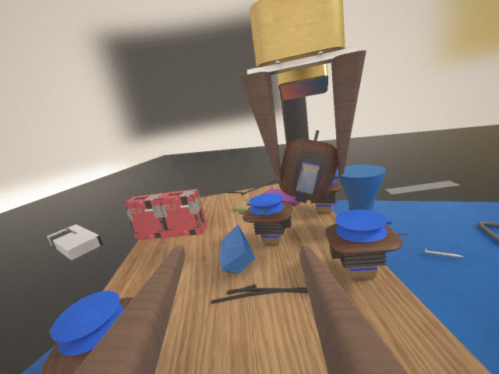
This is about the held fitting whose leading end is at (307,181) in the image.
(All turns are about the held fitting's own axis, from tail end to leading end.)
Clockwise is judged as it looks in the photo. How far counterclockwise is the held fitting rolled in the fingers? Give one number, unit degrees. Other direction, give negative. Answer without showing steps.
-18.3
